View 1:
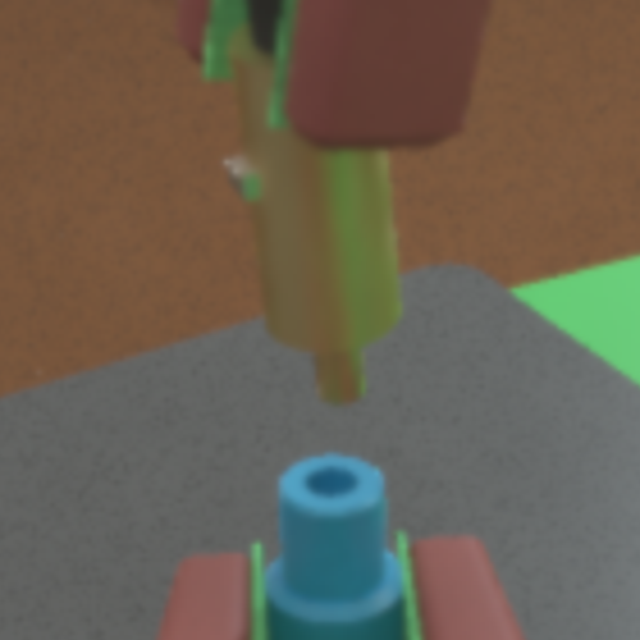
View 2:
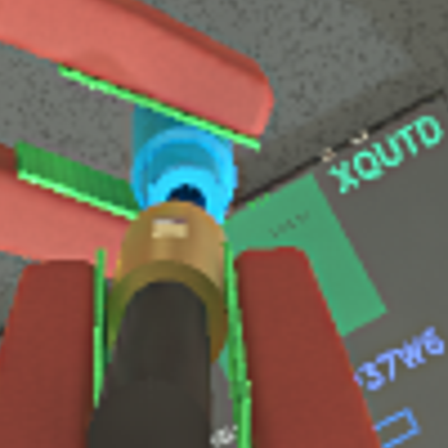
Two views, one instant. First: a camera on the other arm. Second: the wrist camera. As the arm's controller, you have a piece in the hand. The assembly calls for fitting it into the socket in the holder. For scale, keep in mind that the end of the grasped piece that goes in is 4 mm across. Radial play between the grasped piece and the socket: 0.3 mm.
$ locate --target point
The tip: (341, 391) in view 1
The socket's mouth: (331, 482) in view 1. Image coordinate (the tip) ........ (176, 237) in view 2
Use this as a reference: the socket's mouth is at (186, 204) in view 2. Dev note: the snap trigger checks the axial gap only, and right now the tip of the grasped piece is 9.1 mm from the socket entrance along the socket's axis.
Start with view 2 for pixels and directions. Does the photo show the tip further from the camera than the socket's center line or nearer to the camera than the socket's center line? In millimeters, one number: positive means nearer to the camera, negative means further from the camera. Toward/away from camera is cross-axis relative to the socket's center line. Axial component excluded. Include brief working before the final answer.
View 2: tip at (176, 237), socket at (186, 204)
View 1: tip at (341, 391), socket at (331, 482)
Let g be the gap along the axis, d the offset away from view 2's camera, and s the offset to the right in view 2
s ≈ -1.3 mm
In view 2 it looks 3.3 mm out along the axis: 0.31 g + 0.95 d + 0.01 s = 3.3
In view 1 it looks 7.2 mm out along the axis: 0.84 g + 0.26 d + 0.47 s = 7.2
Solving: g = 9.1 mm, d = 0.5 mm
So: -0.5

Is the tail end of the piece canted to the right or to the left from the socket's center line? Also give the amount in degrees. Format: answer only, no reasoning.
3° left
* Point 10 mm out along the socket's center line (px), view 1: (327, 377)
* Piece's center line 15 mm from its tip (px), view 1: (324, 235)
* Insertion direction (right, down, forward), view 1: [0.03, 0.95, 0.32]
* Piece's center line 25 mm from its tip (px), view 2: (168, 300)
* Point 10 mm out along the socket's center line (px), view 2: (189, 234)
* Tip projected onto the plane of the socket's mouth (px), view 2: (174, 210)
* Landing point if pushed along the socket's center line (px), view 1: (344, 487)

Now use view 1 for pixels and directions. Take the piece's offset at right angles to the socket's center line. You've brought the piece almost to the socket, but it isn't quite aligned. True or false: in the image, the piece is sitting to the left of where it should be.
False

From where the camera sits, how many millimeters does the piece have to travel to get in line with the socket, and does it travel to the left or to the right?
1.1 mm, to the left
